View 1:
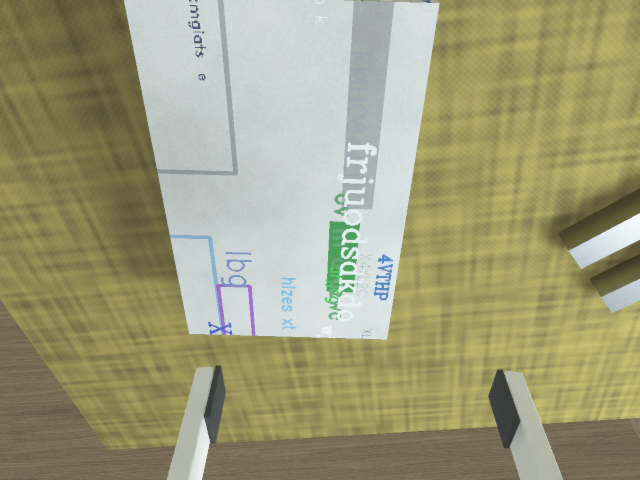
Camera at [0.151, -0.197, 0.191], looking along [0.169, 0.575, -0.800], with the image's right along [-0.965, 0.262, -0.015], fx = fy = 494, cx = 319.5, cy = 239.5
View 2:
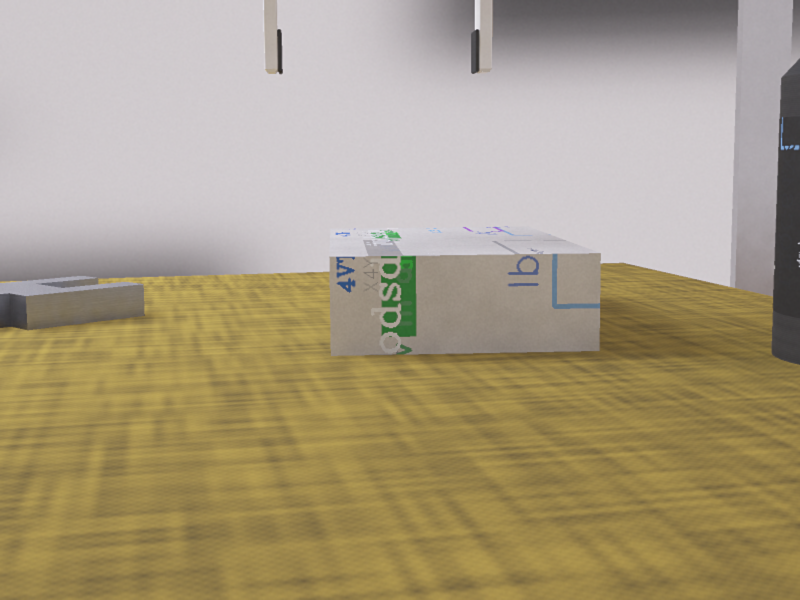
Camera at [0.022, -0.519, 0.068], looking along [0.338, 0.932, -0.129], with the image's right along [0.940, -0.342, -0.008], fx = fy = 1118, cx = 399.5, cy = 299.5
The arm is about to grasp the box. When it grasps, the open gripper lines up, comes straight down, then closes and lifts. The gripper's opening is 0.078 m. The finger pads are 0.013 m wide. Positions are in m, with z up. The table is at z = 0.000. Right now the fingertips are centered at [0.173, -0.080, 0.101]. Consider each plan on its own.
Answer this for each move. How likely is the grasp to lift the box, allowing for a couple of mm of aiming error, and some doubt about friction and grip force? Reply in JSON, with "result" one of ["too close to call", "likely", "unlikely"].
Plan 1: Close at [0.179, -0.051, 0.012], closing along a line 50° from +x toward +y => {"result": "unlikely"}
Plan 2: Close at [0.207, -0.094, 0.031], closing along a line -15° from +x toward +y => {"result": "unlikely"}
